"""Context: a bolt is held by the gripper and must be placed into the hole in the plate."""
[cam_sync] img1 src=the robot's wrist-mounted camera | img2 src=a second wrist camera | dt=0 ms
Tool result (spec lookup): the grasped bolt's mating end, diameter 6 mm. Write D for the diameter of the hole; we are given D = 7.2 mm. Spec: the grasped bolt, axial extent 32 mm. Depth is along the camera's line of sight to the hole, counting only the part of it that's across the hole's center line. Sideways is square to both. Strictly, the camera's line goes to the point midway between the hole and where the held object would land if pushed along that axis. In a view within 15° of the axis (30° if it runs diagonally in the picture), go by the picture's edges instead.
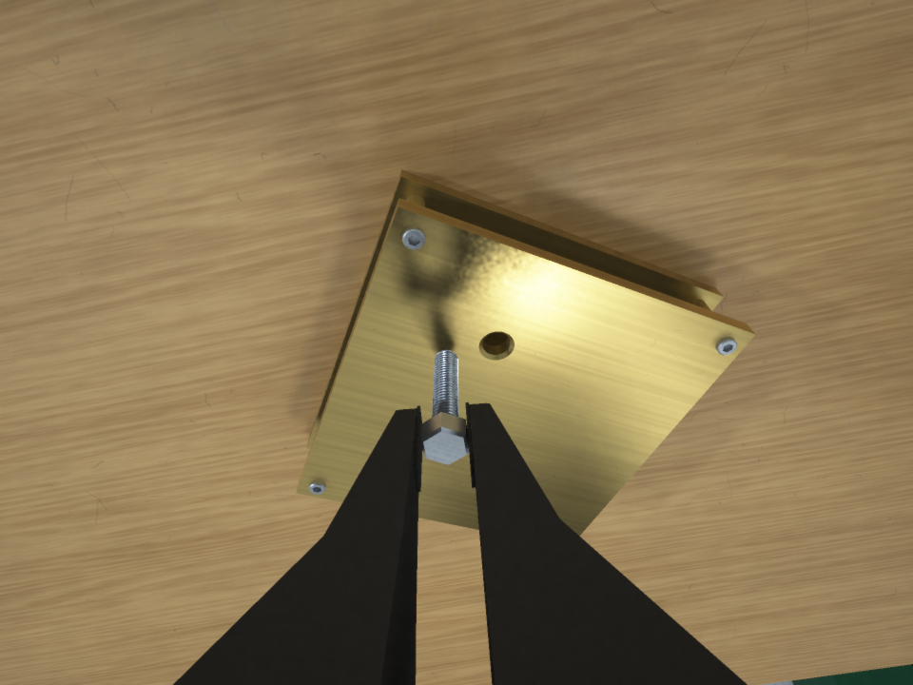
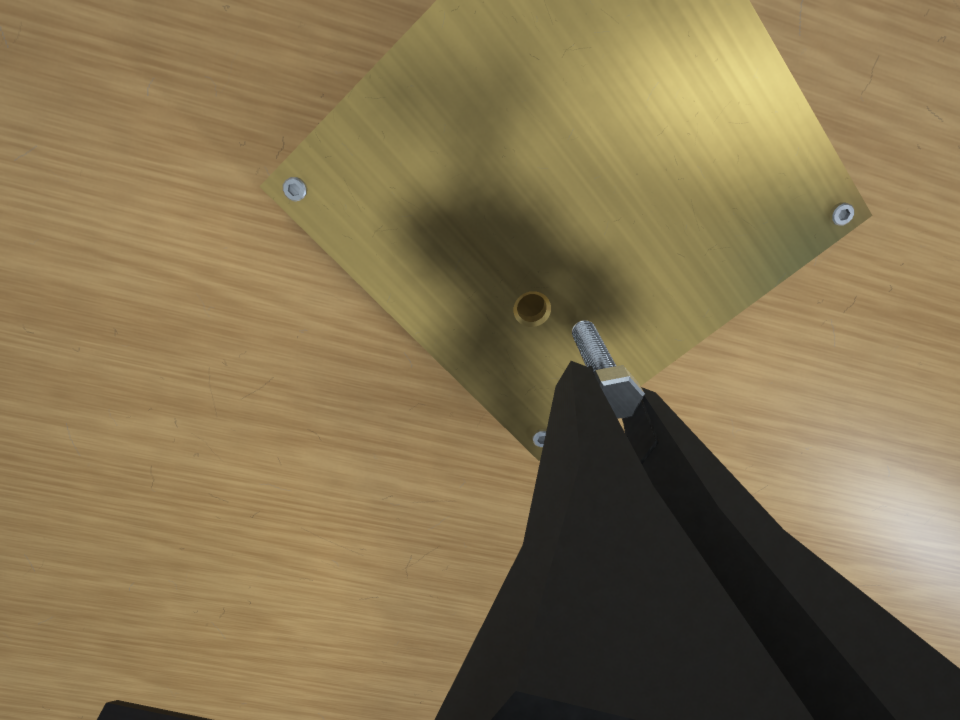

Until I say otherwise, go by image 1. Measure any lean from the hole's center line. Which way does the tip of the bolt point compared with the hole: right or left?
Right

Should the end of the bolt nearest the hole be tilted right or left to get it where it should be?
left

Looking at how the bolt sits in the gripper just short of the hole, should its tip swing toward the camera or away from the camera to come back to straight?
Its tip should swing 3° toward the camera.

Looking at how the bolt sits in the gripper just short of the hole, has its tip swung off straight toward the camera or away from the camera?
Its tip has swung 3° away from the camera.

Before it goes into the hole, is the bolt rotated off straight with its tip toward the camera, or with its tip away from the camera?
It's rotated with its tip away from the camera.

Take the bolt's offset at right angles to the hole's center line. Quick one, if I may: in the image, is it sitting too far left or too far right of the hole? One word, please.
left

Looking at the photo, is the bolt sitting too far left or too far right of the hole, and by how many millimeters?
Too far left, 13.1 mm

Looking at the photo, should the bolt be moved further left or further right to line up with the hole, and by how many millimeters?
Further right, 13.1 mm
